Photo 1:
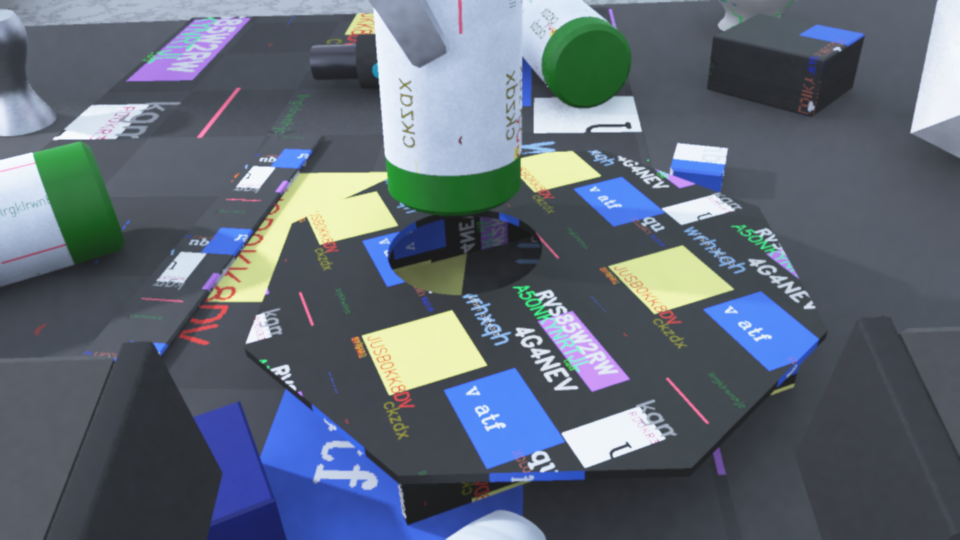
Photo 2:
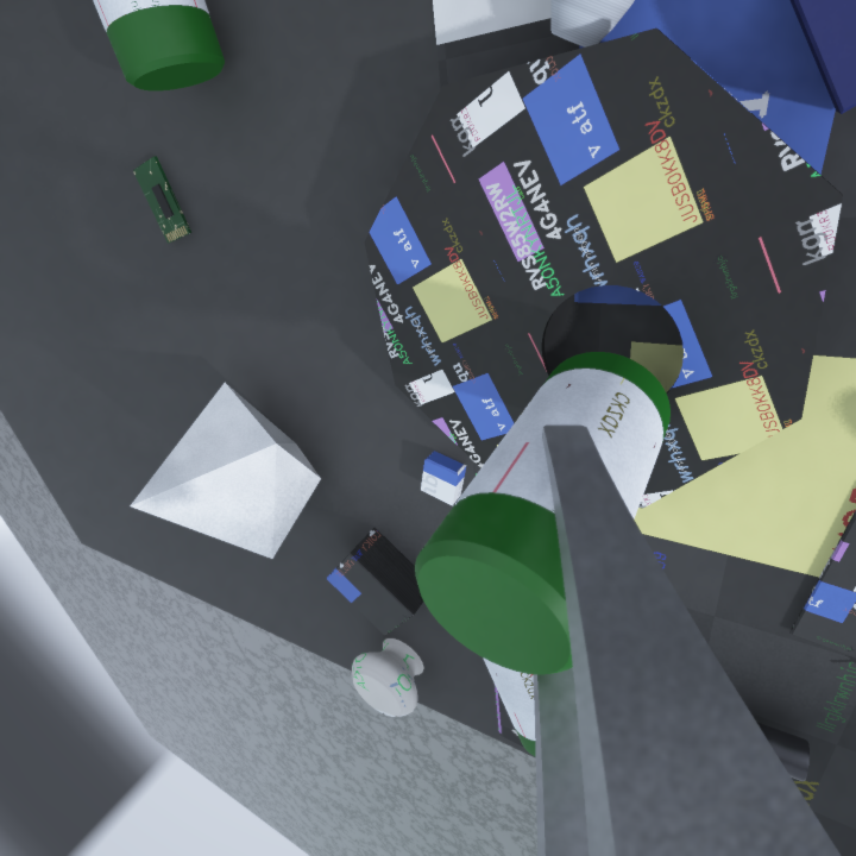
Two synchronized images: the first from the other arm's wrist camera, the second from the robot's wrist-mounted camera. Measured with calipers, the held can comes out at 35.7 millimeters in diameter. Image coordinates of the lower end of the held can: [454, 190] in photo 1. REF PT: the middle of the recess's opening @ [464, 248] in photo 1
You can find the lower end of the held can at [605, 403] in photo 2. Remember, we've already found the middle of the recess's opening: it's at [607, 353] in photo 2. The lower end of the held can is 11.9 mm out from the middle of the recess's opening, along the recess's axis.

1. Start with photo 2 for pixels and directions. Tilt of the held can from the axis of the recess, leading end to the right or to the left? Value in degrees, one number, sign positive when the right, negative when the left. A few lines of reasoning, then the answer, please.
Leading end at [605, 403]
50 mm back along its center line: [543, 518]
If it were straight, that would be at [546, 503]
The difference has a component of 1.7 px to the left
At about 4.53 px/mm, that's 1.7 / 4.53 = 0.4 mm
Its rear end leans asin(0.4 / 50) = 0° that way
So: 0

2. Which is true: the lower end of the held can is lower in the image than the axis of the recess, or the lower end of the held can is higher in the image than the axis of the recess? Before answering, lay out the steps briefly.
Leading end at [605, 403], recess at [607, 353]
Gap along the axis ≈ 11.9 mm
Pushed straight in, it lands at [615, 386]
Its miss has a component of 30.3 px toward the bottom of the picture
Scale that way ≈ 3.01 px/mm
Offset = 30.3 / 3.01 = 10.1 mm
So: Lower

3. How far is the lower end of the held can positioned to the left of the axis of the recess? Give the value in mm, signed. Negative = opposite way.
-4.3

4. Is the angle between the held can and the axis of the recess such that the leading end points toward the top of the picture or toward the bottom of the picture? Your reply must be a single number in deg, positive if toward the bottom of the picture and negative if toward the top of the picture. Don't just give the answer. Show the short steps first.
Leading end at [605, 403]
50 mm back along its center line: [543, 518]
If it were straight, that would be at [546, 503]
The difference has a component of 16.1 px toward the bottom of the picture
At about 3.37 px/mm, that's 16.1 / 3.37 = 4.8 mm
Its rear end leans asin(4.8 / 50) = 6° that way, so its leading end points toward the top of the picture
So: -6
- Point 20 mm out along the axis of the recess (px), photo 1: [460, 182]
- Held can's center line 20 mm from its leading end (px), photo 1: [452, 119]
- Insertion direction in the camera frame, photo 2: [0.51, -0.47, 0.72]
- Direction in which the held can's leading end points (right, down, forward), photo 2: [0.51, -0.55, 0.66]
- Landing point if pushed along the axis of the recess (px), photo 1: [457, 228]

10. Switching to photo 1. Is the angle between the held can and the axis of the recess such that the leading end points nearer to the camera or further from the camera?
Nearer

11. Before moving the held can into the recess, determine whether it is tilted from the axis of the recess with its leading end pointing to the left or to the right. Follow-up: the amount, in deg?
Left, 2°

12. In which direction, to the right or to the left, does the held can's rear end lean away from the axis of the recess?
Right
